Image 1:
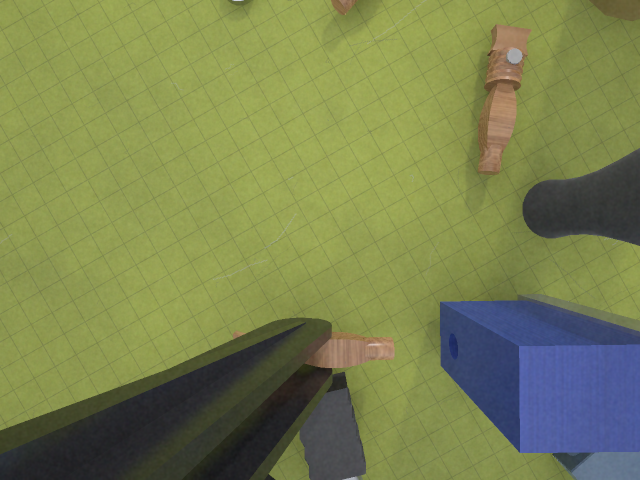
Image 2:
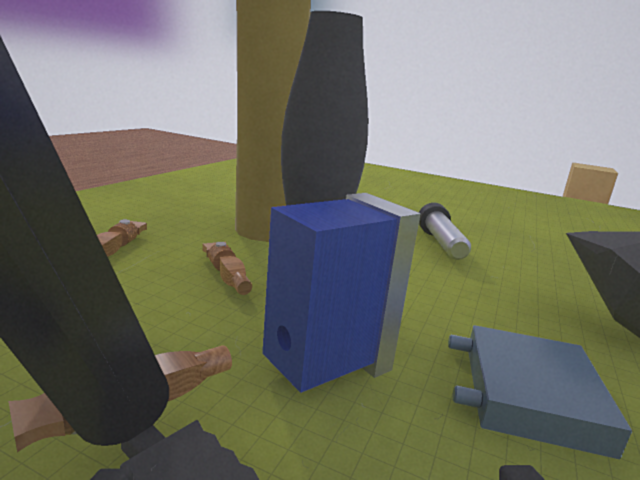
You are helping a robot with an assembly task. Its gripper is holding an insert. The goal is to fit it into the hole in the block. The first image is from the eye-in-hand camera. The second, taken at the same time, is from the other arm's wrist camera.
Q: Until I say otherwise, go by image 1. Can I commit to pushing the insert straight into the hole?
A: Yes. It's lined up and straight, so guide it straight in.

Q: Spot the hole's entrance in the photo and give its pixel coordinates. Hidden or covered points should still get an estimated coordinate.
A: (453, 346)

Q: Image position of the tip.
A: (392, 348)

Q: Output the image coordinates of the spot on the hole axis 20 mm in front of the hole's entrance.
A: (396, 347)

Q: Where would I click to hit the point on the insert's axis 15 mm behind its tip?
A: (349, 349)

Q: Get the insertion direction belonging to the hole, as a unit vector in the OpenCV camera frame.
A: [1.00, -0.02, -0.01]

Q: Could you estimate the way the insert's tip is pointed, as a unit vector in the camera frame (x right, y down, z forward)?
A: [1.00, -0.02, -0.01]

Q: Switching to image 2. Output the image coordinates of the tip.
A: (226, 357)

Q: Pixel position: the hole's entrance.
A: (284, 338)

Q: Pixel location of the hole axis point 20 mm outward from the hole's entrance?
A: (229, 355)

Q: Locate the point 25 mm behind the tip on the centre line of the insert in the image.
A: (143, 383)

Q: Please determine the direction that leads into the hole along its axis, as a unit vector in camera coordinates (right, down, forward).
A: [0.80, -0.14, 0.59]

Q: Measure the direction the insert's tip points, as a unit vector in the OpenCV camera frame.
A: [0.79, -0.14, 0.59]

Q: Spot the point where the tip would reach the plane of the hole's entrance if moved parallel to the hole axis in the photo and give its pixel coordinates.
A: (284, 339)

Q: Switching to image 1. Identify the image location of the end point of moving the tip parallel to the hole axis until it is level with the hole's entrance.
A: (453, 347)
